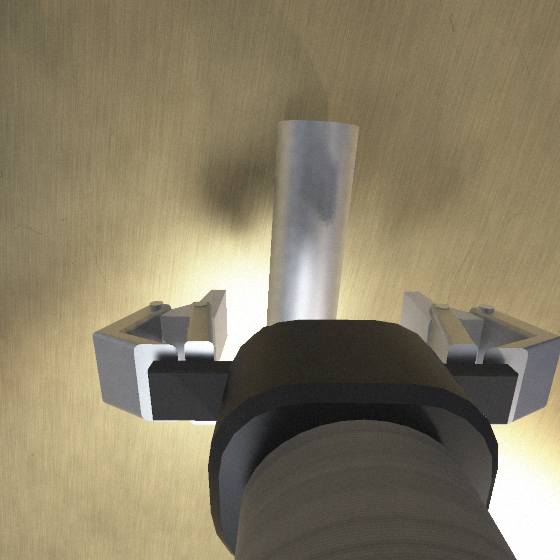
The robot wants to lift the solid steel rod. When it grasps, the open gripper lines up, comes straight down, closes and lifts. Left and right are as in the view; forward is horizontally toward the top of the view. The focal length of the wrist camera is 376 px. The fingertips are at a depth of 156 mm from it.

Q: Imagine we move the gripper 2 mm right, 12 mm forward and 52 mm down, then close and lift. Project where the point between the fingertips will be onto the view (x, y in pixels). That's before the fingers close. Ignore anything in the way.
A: (310, 256)

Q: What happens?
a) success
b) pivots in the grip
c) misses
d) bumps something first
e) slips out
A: a

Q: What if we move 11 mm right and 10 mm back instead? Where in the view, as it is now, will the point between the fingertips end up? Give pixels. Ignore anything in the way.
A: (338, 335)

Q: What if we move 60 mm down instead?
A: (305, 273)

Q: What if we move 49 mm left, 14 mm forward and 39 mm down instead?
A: (211, 257)

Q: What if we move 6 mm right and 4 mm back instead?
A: (327, 323)
